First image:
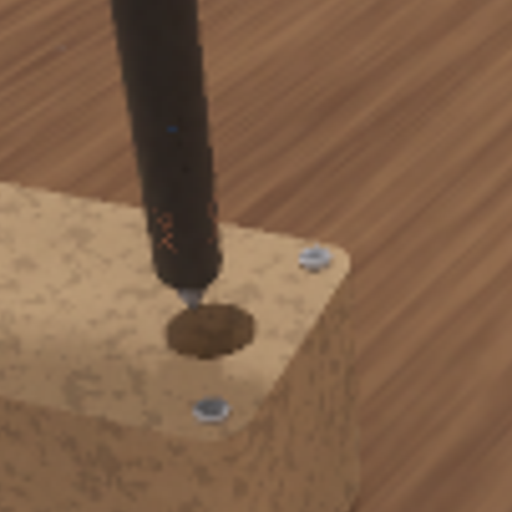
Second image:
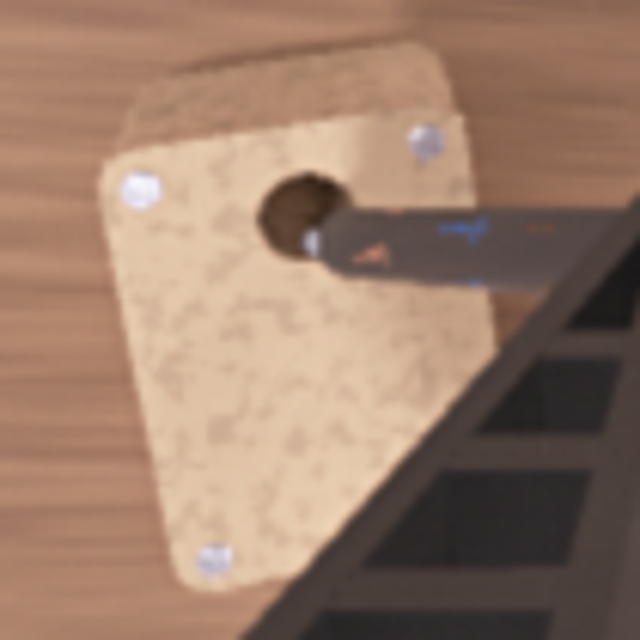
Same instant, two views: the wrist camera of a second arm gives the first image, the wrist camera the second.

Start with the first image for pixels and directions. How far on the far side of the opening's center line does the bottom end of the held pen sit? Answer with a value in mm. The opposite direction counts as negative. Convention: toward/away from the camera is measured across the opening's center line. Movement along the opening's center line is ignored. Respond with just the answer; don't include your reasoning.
1.8

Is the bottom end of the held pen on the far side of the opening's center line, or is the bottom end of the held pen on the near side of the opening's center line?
Far side

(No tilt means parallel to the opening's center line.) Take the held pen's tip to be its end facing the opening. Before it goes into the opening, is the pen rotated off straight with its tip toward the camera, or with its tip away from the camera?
It's rotated with its tip away from the camera.

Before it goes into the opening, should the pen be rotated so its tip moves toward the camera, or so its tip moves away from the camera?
It should be rotated so its tip moves toward the camera.
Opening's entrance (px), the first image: (210, 330)
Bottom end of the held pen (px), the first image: (194, 309)
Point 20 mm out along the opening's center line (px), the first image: (198, 216)
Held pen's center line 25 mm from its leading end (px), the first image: (183, 228)
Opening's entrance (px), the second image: (307, 217)
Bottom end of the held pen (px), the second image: (305, 241)
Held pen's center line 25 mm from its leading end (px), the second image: (381, 244)
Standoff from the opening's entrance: 2.8 mm
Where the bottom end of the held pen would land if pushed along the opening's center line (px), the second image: (305, 235)
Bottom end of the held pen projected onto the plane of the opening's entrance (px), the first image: (195, 324)
